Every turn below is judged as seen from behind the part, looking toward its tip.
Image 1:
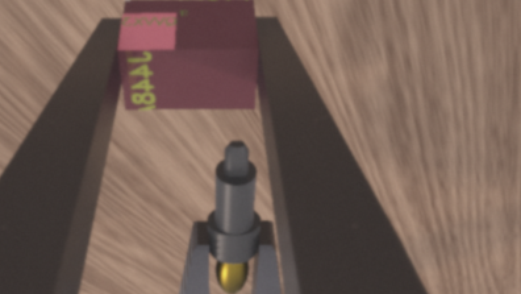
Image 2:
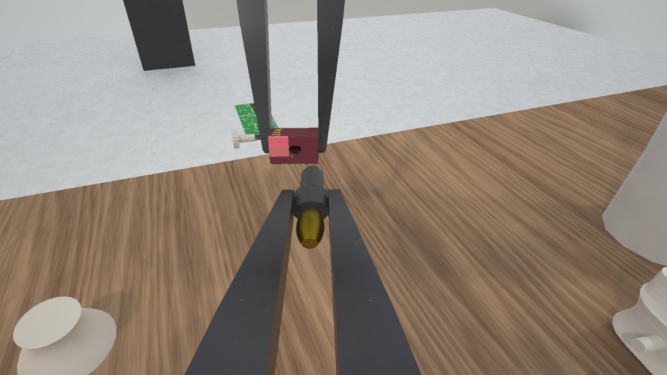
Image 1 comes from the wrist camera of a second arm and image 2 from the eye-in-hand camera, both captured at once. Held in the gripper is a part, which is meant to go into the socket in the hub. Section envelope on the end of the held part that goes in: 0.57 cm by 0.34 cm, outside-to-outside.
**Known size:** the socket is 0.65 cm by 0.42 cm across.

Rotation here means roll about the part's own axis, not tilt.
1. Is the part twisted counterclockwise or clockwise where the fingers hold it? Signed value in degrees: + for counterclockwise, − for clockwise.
0.0
